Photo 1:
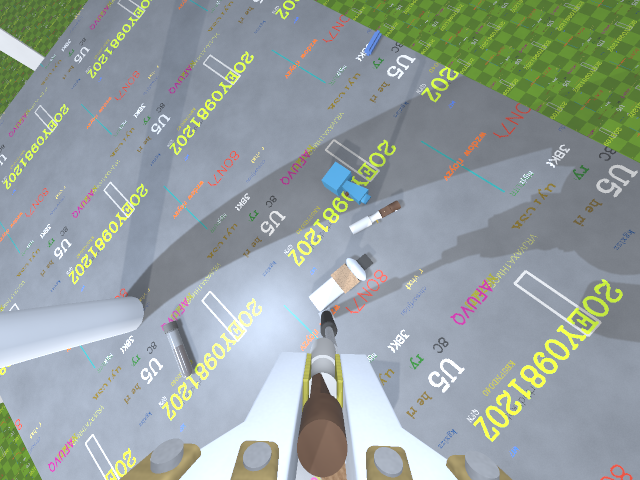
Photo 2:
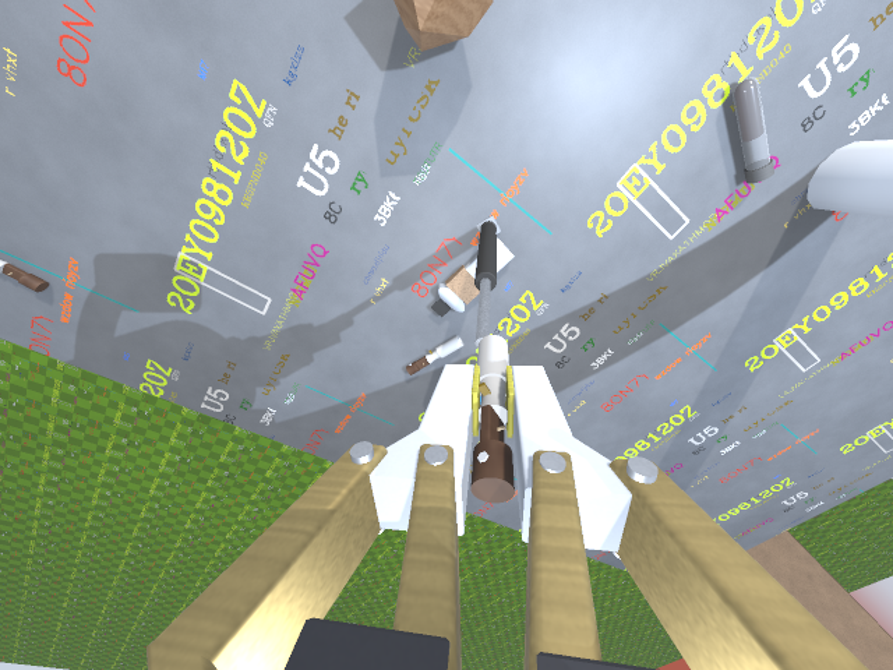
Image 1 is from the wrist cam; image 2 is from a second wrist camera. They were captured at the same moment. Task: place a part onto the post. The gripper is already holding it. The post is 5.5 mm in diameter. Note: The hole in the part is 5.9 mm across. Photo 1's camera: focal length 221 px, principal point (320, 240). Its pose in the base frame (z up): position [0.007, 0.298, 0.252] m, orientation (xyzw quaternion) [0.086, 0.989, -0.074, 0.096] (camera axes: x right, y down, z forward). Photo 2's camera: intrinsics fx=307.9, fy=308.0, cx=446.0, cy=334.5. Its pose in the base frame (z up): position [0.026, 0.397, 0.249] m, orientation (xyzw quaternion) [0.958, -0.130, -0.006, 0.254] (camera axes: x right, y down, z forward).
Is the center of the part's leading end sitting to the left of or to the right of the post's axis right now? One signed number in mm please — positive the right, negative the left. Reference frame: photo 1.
-4
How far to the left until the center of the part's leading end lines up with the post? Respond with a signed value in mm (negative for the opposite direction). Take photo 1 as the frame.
-4
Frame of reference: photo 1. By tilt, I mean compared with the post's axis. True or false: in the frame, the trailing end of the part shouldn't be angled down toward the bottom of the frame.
True
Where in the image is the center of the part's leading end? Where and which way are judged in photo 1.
(323, 350)
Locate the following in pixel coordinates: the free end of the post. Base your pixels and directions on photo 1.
(332, 350)
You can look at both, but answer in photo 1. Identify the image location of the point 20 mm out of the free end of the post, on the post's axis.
(334, 364)
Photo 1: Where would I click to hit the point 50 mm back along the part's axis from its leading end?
(322, 420)
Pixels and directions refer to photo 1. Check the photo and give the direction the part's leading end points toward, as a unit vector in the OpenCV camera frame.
[0.02, 0.17, 0.99]
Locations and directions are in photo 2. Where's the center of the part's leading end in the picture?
(492, 346)
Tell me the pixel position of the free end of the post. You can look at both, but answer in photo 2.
(482, 343)
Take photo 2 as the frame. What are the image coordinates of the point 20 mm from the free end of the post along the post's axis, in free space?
(480, 379)
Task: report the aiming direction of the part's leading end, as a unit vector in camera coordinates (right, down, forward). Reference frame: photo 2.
[0.13, -0.53, 0.84]
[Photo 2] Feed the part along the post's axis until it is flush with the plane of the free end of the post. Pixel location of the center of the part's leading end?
(492, 344)
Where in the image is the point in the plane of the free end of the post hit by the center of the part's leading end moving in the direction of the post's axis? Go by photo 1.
(323, 349)
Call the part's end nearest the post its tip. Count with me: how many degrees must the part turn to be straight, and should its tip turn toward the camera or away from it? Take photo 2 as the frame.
4 degrees, toward the camera.
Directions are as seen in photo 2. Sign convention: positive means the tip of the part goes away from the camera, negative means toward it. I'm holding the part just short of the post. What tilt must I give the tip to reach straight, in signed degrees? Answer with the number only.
-4
